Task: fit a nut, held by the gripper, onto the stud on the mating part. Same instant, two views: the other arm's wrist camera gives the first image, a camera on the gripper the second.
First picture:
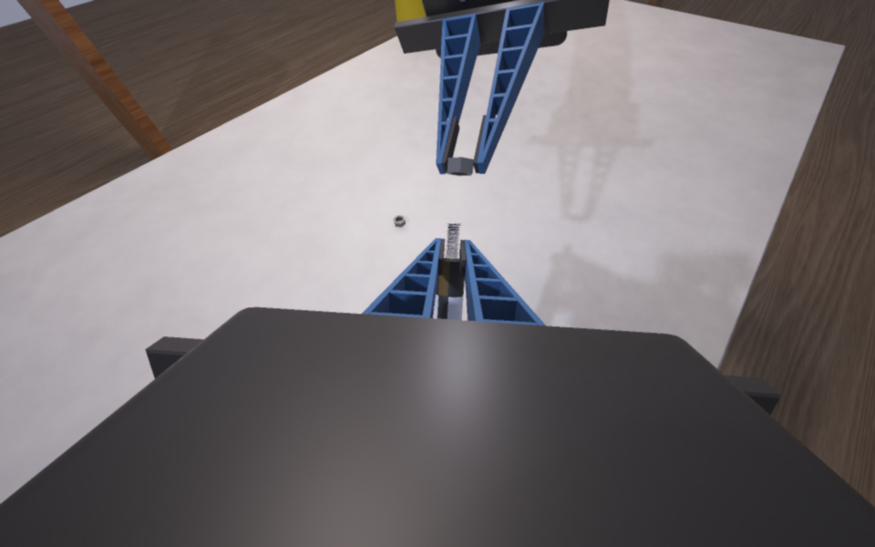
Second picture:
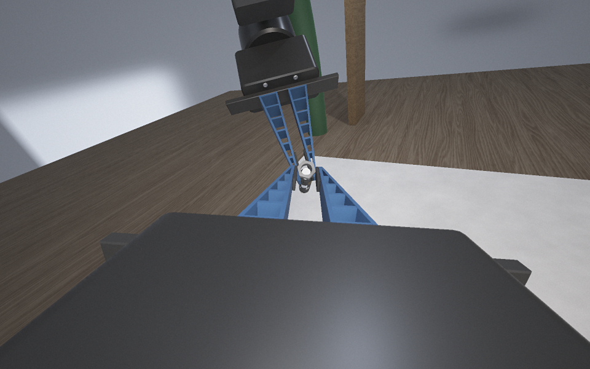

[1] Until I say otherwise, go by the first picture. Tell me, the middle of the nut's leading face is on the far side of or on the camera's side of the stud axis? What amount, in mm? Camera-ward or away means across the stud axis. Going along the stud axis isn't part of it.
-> far side, 4 mm
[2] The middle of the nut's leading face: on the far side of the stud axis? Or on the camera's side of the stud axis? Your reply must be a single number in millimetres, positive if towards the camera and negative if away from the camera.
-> -4
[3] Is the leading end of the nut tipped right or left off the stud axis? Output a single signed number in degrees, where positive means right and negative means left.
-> 0
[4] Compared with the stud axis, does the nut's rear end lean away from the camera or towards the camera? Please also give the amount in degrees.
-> 0°
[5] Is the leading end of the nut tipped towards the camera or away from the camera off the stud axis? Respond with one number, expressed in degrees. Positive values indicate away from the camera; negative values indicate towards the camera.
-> 0
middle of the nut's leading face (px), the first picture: (459, 173)
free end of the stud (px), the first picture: (453, 222)
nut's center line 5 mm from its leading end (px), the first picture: (460, 163)
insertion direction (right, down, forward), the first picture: [-0.06, 0.99, 0.12]
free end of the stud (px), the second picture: (306, 172)
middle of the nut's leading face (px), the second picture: (306, 170)
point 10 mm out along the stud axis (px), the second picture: (306, 169)
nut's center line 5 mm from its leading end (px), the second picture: (306, 169)
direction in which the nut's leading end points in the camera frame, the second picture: [0.04, 0.14, 0.99]
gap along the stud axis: 25 mm
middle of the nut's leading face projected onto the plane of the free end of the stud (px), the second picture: (305, 176)
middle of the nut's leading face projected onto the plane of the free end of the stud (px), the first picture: (456, 223)
